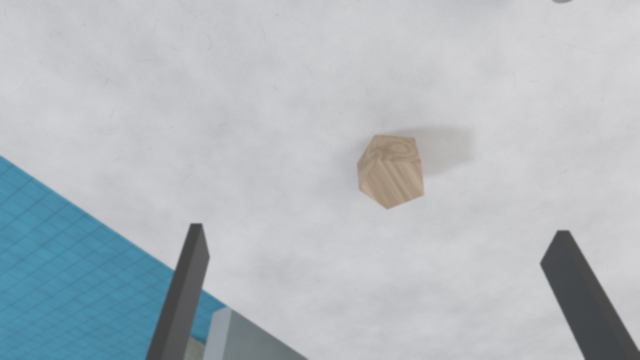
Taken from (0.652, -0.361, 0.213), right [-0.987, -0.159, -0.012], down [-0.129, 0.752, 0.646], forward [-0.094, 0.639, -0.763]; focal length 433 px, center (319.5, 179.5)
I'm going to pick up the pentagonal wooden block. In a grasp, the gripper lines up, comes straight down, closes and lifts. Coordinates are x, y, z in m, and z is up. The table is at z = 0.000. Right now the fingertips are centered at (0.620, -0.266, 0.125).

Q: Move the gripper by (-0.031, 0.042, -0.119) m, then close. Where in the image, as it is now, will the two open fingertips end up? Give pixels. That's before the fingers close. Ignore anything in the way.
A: (304, 139) and (480, 143)

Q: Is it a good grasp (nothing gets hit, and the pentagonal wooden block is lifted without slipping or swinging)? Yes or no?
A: Yes

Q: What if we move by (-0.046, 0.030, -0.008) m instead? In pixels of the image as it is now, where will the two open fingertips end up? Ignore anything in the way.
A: (337, 292) and (614, 297)

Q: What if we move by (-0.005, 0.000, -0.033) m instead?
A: (239, 171) and (523, 176)

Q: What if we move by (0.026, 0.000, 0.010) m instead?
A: (106, 254) and (474, 261)
